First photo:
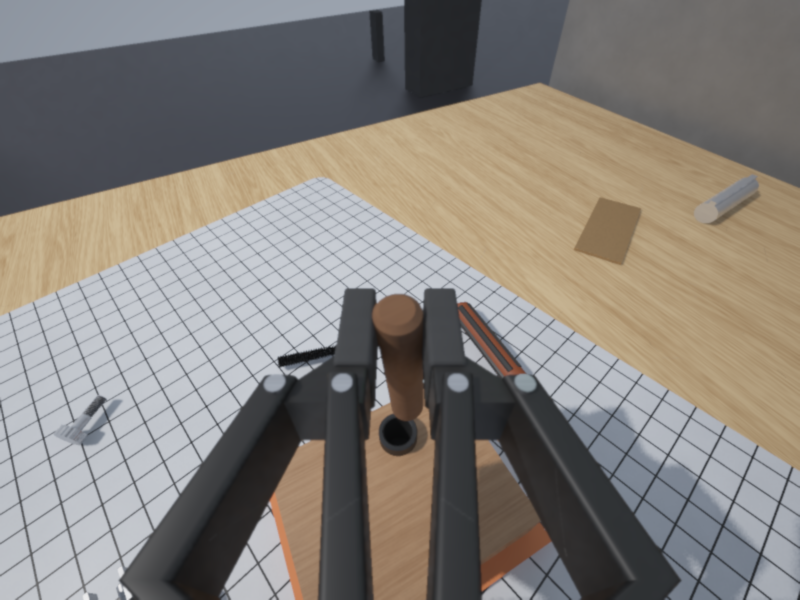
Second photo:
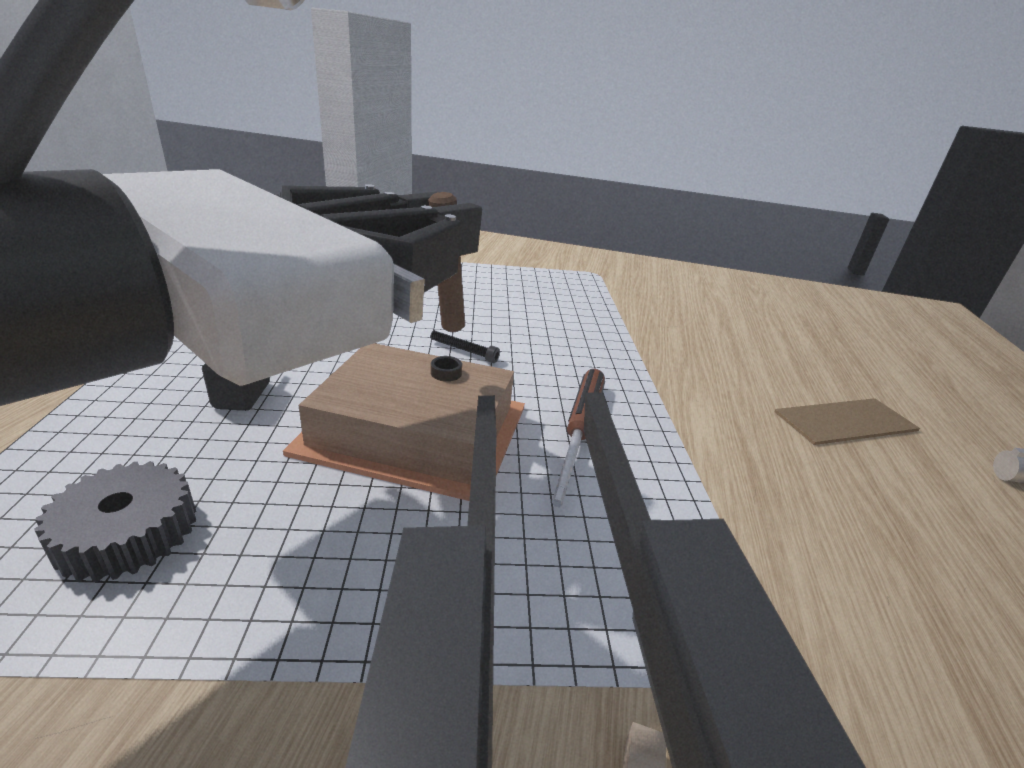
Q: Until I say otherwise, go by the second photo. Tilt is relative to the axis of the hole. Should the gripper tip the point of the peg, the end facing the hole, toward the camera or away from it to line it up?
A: Toward the camera
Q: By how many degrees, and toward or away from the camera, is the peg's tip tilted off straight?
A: 3.7 degrees, away from the camera.
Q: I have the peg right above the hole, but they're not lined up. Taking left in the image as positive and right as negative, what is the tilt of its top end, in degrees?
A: 6.2°
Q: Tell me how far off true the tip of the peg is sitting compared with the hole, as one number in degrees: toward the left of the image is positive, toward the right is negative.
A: -6.2°
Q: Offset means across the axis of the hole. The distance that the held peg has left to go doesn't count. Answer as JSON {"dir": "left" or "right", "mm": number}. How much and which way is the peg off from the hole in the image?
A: {"dir": "right", "mm": 3}
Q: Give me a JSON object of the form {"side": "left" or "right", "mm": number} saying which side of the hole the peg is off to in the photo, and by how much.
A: {"side": "right", "mm": 3}
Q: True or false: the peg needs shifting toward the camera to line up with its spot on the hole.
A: False
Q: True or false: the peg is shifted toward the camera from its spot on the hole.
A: True
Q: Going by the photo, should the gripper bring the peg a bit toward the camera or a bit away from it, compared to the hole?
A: A bit away from the camera, 3 mm.
